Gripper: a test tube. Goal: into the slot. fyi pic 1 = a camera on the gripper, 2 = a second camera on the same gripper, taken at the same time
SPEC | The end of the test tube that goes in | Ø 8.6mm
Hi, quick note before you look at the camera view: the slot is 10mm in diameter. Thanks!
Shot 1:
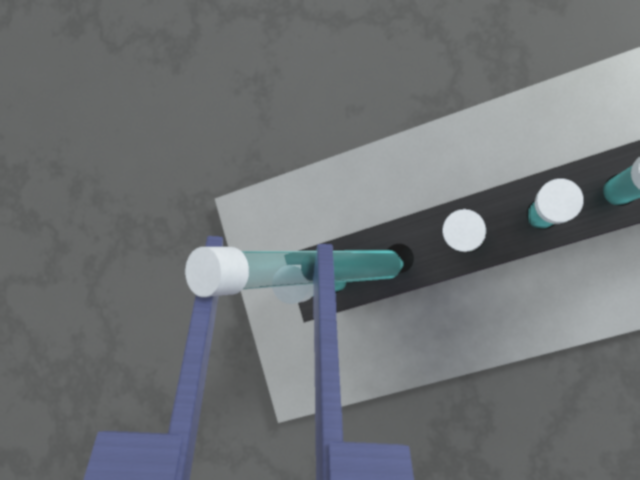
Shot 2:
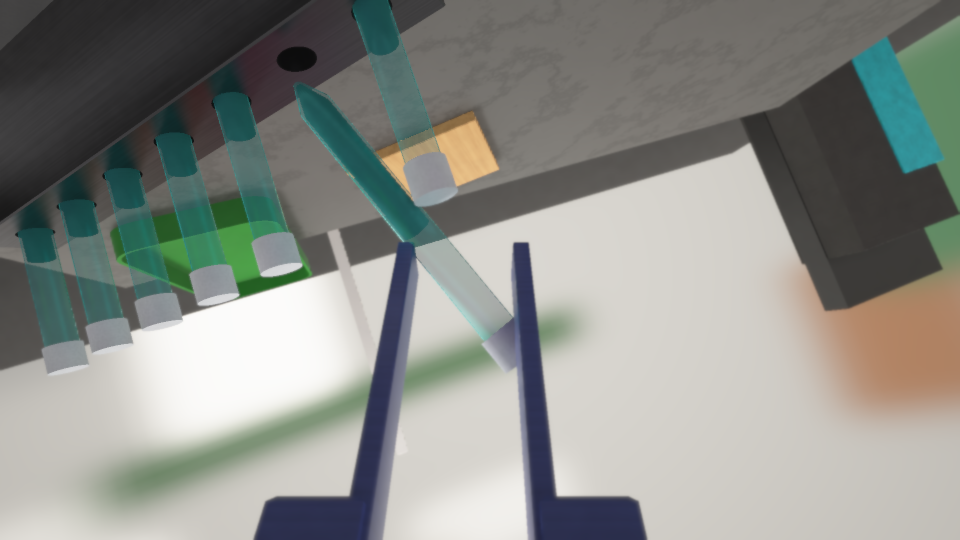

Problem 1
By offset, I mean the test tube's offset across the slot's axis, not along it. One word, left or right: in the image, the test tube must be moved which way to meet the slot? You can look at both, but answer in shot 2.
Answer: right
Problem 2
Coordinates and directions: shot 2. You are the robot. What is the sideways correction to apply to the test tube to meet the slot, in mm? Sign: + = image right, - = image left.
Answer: +1.8 mm
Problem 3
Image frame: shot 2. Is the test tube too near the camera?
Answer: Yes
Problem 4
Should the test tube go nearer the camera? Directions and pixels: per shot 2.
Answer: No
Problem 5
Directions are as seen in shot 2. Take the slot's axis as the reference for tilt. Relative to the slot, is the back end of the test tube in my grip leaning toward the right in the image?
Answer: Yes
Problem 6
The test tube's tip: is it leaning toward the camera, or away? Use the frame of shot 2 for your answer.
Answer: away
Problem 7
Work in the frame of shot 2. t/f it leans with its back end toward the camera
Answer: true
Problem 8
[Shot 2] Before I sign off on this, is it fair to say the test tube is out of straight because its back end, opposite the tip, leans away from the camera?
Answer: No
